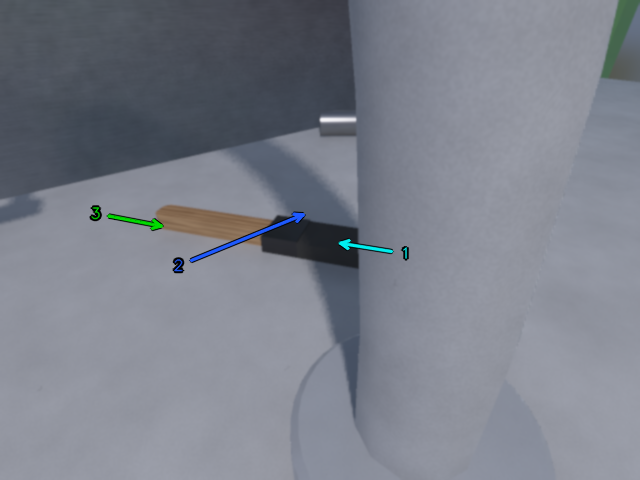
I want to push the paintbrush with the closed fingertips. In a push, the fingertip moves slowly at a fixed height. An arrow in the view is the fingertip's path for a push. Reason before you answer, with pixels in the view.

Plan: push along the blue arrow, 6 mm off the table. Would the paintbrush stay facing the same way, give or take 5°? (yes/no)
Center of mass: (268, 232)
Path: (191, 260) to (302, 214)
Looking along the push, its line passes 5 mm left of the center of mass.
Pushing on the left turns it clockwise.
Answer: no
